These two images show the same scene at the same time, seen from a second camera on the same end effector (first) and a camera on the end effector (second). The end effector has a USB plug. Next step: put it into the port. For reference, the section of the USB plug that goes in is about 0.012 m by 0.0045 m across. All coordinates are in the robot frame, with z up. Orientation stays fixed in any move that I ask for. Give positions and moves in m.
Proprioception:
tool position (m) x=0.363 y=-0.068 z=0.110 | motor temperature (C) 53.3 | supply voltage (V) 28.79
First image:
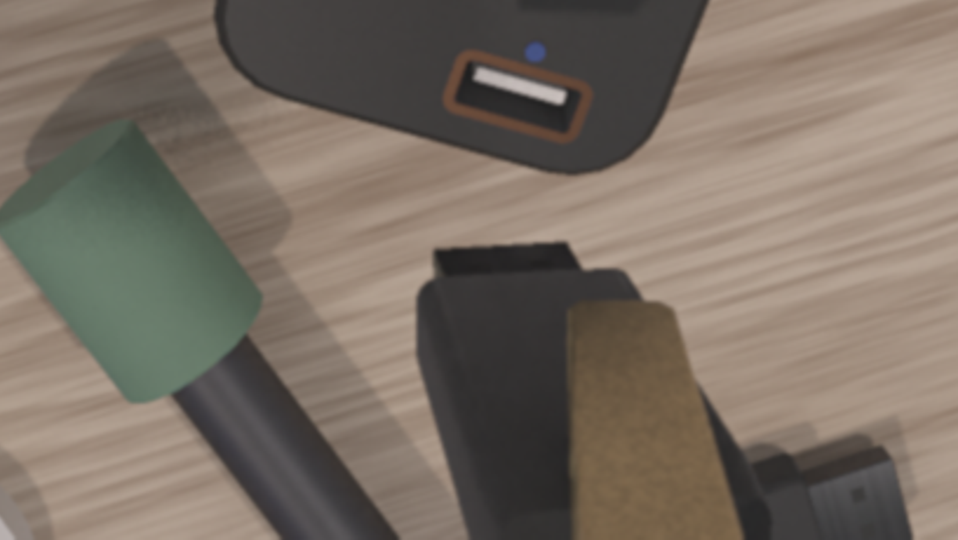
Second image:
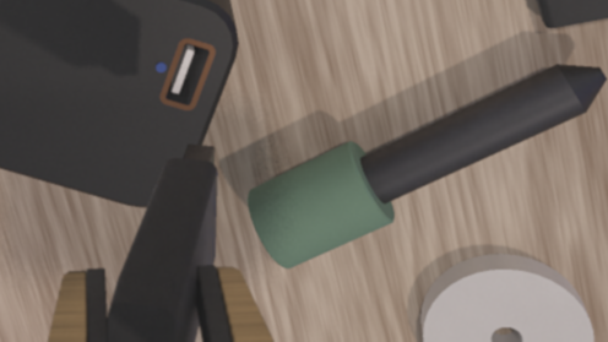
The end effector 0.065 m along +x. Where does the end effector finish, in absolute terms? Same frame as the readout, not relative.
x=0.428 y=-0.068 z=0.110
